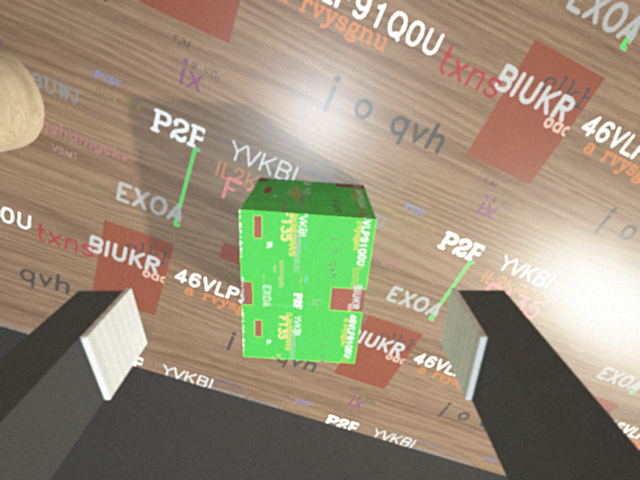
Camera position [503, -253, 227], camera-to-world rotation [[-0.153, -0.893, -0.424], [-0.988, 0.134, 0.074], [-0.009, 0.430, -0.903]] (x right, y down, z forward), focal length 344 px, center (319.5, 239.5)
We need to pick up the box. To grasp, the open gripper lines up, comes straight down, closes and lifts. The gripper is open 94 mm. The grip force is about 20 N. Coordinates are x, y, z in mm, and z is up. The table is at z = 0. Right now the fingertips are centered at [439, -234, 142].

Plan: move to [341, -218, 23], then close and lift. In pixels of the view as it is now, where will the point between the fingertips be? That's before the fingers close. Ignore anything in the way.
[309, 323]

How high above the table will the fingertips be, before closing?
23 mm

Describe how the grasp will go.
It's held firmly, and lifts cleanly.

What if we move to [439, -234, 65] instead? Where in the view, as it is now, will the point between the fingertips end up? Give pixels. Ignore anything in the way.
[304, 221]

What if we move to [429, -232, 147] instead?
[289, 354]
